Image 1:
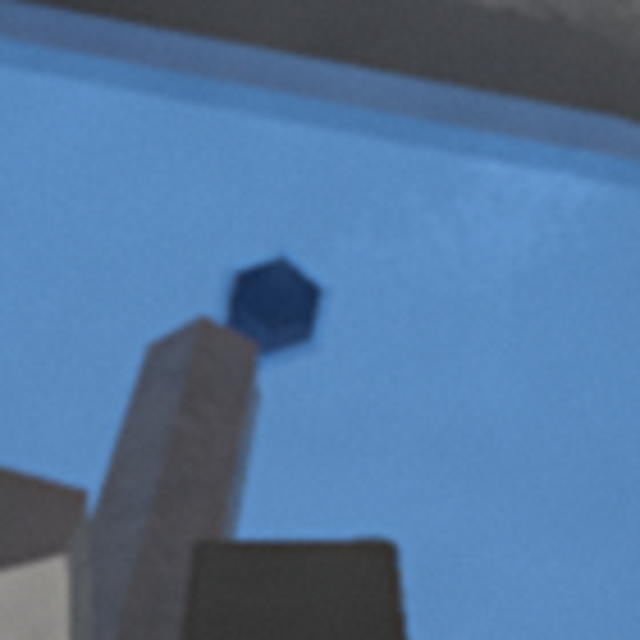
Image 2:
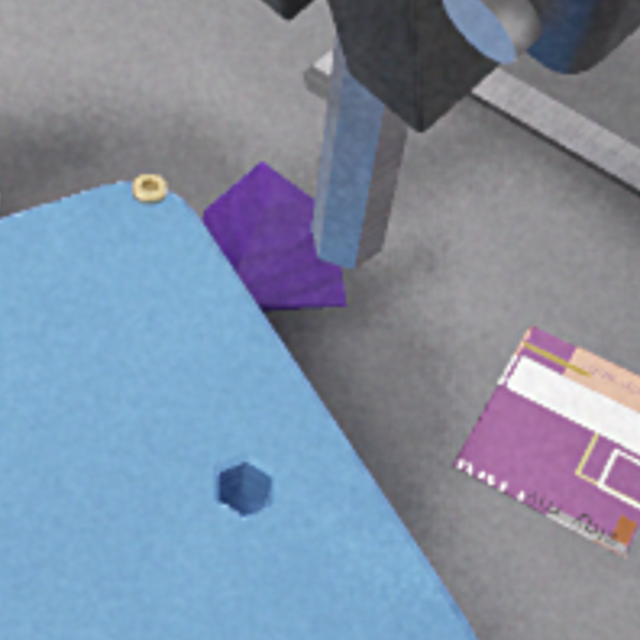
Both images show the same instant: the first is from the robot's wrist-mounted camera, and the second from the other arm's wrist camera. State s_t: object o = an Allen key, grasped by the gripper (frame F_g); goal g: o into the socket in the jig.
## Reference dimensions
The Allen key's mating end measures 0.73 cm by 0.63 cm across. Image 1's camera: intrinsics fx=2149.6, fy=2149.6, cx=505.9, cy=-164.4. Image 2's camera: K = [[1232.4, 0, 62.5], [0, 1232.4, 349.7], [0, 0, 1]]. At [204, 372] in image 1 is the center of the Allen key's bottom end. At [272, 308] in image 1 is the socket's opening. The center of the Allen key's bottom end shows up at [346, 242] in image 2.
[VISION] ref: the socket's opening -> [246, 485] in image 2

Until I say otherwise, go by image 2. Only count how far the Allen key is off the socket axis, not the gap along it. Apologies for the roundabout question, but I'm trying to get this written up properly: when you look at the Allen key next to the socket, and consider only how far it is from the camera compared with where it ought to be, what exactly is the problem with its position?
It's too far from the camera

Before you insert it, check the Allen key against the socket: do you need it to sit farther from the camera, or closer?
Closer

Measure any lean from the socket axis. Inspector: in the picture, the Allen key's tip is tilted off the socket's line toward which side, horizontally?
Right

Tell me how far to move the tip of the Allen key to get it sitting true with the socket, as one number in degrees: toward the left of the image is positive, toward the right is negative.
4°

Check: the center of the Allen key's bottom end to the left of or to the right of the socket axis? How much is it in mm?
right, 3.1 mm

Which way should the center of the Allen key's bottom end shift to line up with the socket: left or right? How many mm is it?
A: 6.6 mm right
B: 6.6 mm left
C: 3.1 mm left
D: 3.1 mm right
C

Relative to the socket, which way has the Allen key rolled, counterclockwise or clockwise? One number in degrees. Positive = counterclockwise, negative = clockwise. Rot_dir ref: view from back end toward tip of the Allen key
11

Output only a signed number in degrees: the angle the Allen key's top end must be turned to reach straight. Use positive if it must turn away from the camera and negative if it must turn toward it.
7

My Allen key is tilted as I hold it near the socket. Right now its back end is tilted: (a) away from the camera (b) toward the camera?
b
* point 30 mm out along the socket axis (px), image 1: [235, 414]
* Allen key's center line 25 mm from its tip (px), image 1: [149, 590]
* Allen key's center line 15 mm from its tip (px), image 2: [362, 146]
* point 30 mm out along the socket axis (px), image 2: [283, 349]
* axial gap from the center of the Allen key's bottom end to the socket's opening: 43.2 mm
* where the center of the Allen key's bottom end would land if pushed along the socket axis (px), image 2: [280, 459]
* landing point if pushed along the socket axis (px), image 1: [266, 230]

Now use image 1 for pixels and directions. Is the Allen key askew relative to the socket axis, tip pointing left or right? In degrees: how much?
left, 1°
